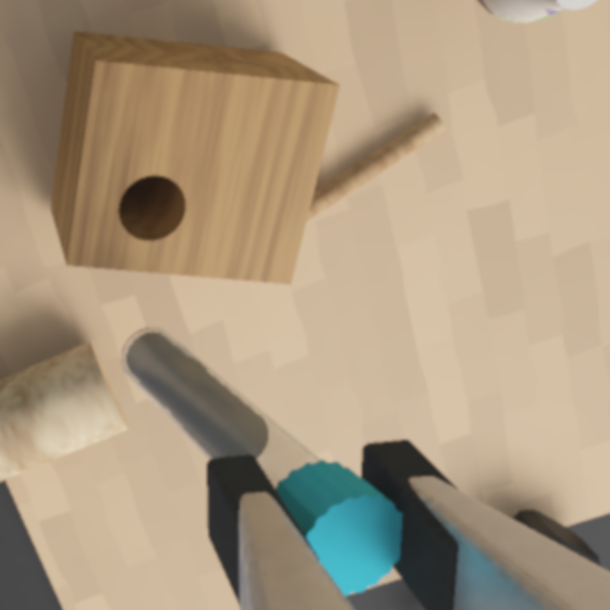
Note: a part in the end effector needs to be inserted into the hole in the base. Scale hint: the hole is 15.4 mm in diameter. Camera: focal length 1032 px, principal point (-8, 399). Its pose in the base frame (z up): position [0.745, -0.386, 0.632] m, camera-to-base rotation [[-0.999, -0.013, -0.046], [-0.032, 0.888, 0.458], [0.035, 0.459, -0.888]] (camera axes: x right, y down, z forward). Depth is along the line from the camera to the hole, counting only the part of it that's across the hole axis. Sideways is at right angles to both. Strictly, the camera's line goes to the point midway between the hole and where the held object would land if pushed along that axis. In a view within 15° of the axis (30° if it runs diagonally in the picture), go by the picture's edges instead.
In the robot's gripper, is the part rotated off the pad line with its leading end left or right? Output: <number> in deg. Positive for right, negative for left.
-10
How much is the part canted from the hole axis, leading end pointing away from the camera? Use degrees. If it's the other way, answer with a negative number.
1
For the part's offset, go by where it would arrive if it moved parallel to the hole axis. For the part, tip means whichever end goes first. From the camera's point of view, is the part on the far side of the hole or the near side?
The far side
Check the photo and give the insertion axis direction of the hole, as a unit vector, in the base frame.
[0.00, 0.00, -1.00]
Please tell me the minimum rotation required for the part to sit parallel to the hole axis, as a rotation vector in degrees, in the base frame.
[-6, 10, 0]
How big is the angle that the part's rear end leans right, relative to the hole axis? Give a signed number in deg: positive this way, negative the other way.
11
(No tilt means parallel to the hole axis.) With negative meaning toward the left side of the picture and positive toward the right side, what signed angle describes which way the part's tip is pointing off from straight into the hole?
-11°
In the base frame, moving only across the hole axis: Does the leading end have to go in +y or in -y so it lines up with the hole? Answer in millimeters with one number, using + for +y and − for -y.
-35.1
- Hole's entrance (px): (152, 208)
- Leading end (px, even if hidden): (147, 353)
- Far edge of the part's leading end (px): (158, 374)
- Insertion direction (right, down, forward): [-0.04, -0.46, 0.89]
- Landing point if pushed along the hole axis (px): (146, 349)
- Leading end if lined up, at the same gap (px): (154, 211)
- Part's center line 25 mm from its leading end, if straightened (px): (167, 401)
